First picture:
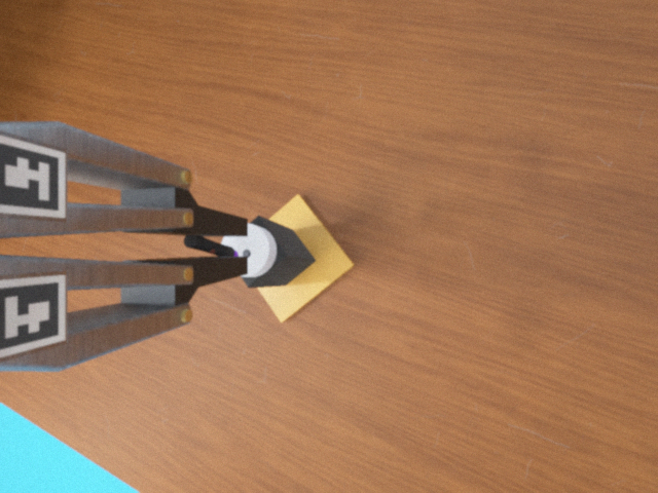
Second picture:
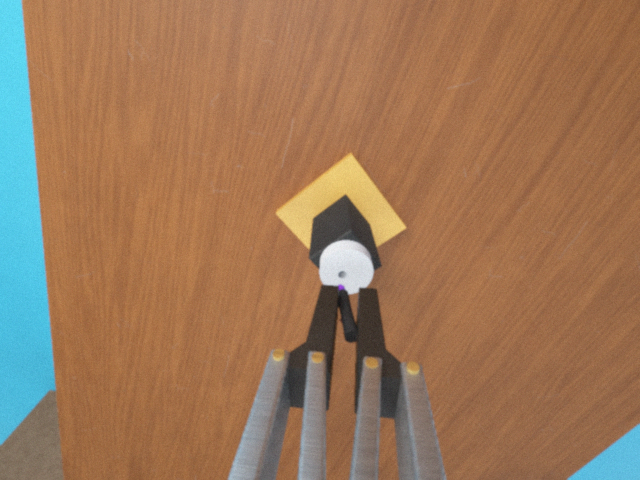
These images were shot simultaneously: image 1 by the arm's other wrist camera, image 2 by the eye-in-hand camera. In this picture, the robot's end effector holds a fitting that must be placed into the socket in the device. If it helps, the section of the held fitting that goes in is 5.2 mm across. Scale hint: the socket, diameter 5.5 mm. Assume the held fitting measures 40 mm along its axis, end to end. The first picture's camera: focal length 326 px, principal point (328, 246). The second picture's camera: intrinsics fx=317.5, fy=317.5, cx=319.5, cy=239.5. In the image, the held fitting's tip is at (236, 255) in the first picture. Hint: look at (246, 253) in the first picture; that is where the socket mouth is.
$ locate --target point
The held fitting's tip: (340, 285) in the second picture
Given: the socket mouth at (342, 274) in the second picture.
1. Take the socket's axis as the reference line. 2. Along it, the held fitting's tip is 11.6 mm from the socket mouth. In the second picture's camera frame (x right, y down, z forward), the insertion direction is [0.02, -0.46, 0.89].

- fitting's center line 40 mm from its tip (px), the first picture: (190, 240)
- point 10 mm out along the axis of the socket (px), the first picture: (238, 252)
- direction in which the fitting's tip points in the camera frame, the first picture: [0.24, 0.20, 0.95]
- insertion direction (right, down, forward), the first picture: [0.24, 0.09, 0.97]
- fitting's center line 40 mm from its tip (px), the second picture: (352, 336)
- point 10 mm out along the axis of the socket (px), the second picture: (343, 284)
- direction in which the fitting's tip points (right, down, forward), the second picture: [-0.08, -0.45, 0.89]
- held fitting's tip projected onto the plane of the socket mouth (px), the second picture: (339, 274)
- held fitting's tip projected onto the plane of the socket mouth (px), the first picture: (246, 256)
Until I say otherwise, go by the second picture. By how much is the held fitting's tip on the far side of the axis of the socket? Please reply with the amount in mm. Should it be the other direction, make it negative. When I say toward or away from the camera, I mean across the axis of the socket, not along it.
0
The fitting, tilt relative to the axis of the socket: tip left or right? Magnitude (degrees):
left, 6°
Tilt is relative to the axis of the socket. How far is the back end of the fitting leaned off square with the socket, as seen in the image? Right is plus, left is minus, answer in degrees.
6°
